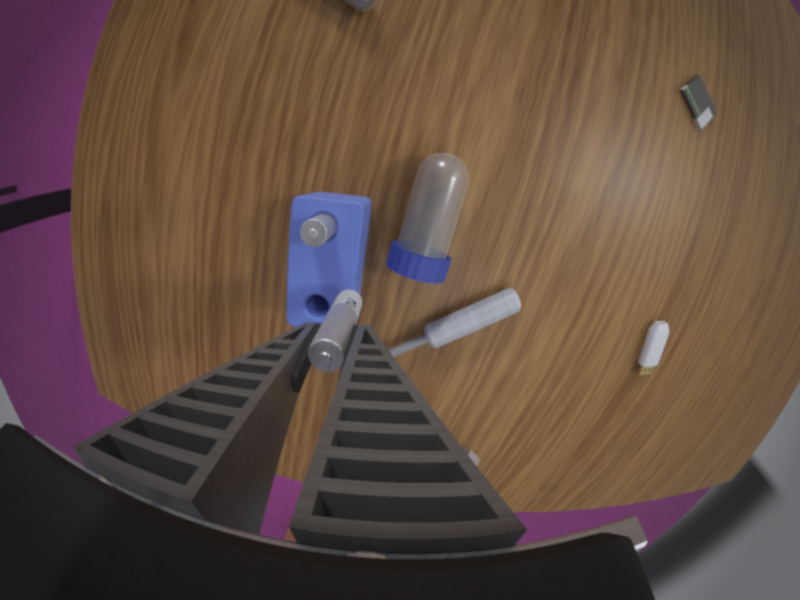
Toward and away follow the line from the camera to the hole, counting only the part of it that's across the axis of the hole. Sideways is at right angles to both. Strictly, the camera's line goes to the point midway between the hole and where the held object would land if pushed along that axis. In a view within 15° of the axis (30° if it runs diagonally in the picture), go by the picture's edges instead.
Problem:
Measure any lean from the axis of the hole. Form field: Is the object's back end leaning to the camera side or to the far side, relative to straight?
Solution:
The back end leans 2° to the camera side.

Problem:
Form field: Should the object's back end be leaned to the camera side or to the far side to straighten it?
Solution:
The back end should be leaned 2° to the far side.

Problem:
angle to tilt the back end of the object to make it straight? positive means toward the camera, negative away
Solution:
-2°

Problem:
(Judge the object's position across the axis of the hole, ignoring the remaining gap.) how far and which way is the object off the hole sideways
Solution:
11.3 mm right

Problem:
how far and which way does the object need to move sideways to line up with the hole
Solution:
11.3 mm left

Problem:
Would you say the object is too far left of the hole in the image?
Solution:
No

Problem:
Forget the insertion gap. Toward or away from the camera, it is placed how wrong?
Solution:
Too much toward the camera

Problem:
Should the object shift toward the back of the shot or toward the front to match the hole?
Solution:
Toward the back
